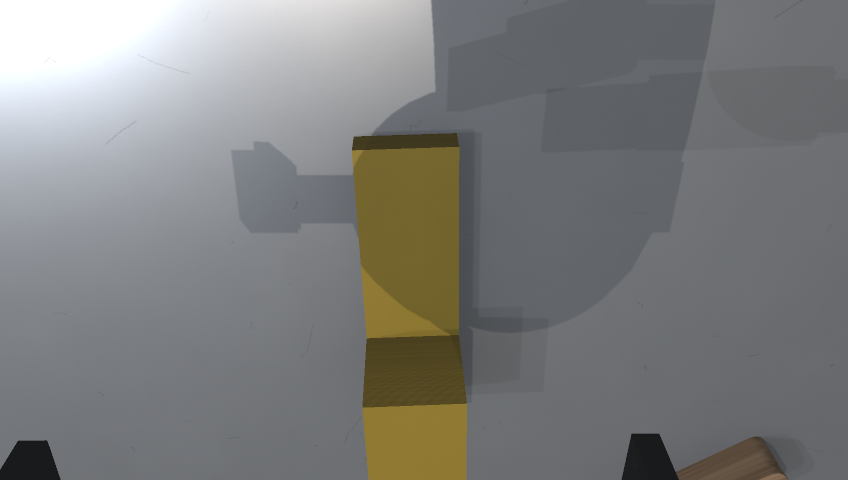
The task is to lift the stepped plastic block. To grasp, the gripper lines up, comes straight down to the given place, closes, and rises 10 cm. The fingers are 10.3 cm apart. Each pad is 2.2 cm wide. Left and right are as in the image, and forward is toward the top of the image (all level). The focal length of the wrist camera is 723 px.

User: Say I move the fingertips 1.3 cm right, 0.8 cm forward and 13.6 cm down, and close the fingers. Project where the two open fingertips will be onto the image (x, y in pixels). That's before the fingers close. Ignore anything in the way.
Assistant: (257, 147) and (557, 147)

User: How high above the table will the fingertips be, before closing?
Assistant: 2.8 cm

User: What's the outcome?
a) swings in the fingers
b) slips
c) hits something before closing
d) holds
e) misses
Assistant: e
